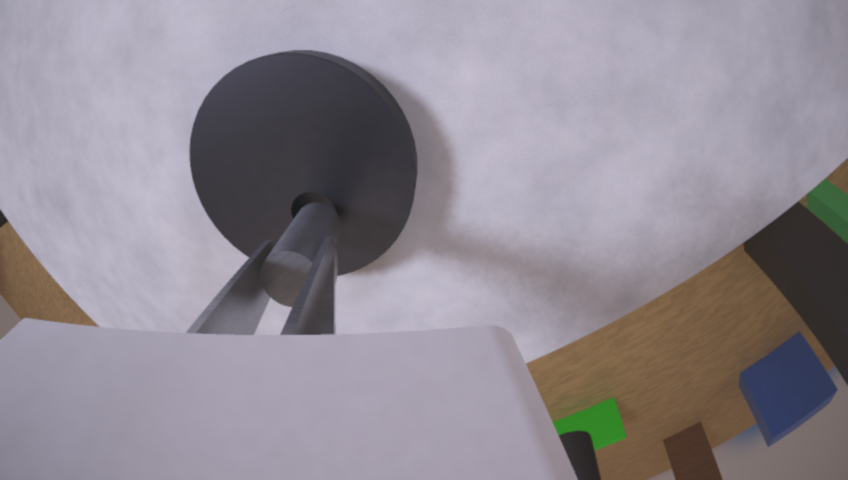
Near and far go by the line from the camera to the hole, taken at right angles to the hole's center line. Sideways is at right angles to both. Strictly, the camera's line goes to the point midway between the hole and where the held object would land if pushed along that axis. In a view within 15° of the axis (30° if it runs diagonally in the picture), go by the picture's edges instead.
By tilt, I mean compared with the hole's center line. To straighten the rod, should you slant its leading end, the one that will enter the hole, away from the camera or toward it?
toward
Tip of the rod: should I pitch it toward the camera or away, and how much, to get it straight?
Toward, 13°
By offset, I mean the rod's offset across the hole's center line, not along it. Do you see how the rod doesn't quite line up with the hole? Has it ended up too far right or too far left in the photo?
It's ended up too far right.
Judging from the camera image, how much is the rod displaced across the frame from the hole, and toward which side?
4.9 mm toward the right
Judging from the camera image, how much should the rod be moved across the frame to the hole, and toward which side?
4.9 mm toward the left
